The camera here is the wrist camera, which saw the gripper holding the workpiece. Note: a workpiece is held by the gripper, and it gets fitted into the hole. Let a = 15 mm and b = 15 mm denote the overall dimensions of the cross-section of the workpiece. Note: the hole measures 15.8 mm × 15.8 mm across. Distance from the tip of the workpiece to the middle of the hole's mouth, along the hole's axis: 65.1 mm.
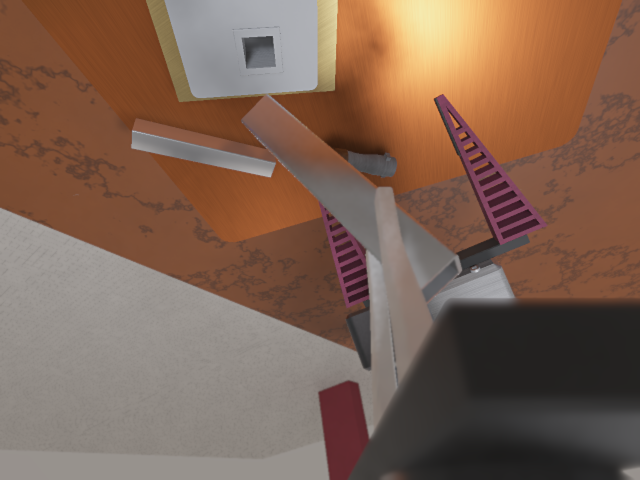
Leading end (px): (263, 119)
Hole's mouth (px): (259, 52)
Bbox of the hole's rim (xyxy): [241, 35, 275, 68]
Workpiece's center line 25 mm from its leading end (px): (296, 149)
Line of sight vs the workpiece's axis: 39°
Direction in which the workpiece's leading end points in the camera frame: [-0.57, -0.63, 0.53]
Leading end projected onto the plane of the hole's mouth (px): (258, 47)
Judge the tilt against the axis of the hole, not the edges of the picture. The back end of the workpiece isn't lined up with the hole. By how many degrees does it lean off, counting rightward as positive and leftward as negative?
+27°
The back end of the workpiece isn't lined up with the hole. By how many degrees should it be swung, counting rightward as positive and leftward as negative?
-27°
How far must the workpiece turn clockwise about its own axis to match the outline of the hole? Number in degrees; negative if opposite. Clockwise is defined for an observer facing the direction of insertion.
29
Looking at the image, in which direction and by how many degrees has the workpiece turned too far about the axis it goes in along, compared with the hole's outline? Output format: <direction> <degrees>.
counterclockwise 29
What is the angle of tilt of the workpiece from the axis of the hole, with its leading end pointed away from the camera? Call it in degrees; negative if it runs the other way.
3
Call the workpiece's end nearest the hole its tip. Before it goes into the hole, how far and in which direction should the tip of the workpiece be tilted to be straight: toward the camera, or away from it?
3° toward the camera
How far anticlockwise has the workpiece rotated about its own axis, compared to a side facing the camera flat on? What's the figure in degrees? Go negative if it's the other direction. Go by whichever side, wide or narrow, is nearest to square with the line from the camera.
-5
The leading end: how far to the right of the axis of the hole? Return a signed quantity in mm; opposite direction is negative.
-0.1
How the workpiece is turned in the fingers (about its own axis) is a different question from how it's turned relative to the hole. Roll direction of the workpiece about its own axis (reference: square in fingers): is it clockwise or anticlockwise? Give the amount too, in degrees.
29° anticlockwise
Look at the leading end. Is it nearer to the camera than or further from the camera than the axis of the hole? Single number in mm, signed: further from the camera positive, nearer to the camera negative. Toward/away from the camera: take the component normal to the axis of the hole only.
-2.9
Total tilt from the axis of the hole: 27°
